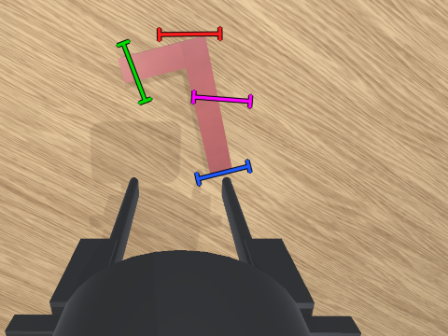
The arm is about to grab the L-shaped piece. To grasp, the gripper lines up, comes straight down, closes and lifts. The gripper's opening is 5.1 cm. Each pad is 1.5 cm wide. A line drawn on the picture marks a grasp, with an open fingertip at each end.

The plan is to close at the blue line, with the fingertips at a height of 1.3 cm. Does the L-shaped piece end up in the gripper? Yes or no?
No
